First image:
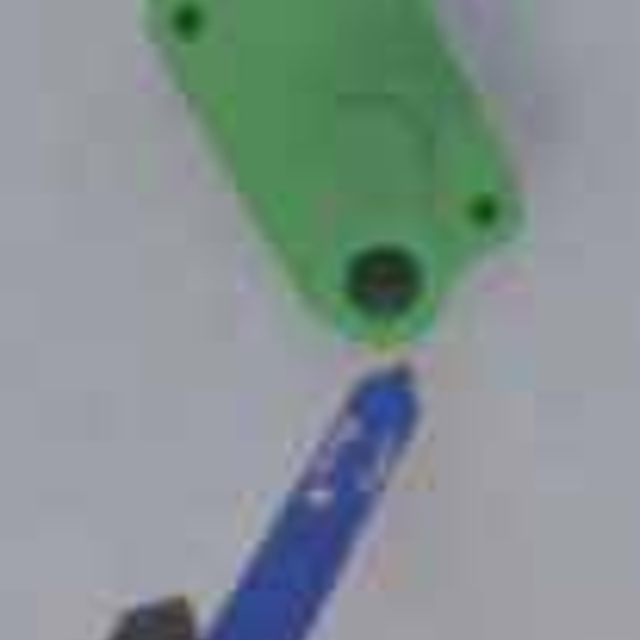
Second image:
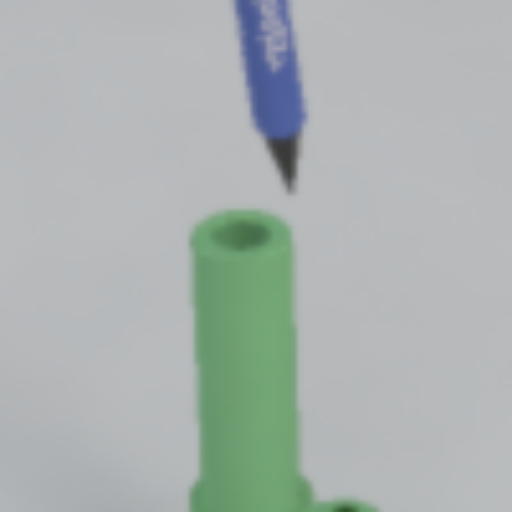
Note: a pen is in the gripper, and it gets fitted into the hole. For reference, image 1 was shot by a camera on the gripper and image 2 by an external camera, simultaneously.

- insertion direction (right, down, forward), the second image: [0.04, 0.85, 0.52]
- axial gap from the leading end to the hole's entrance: 6 mm
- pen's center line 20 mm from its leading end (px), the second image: (274, 87)
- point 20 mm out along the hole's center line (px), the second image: (236, 111)
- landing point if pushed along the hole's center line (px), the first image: (404, 344)
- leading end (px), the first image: (408, 364)
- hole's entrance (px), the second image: (241, 233)
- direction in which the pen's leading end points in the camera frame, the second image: [0.14, 0.71, 0.69]
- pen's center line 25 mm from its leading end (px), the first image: (363, 445)
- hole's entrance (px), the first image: (384, 283)
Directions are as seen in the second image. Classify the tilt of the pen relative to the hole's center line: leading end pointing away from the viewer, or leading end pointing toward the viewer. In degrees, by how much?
13 deg away
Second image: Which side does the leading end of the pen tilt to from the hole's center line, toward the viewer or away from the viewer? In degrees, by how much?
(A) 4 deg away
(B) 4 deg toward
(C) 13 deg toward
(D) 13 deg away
D
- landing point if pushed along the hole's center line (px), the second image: (292, 230)
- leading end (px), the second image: (291, 192)
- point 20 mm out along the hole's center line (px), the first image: (394, 347)
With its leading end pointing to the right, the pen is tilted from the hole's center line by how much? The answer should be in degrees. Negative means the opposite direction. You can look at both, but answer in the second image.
6
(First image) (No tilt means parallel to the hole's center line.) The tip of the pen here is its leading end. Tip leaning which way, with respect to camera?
Away from the camera.
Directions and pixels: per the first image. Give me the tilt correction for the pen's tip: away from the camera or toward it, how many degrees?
Toward the camera, 4°
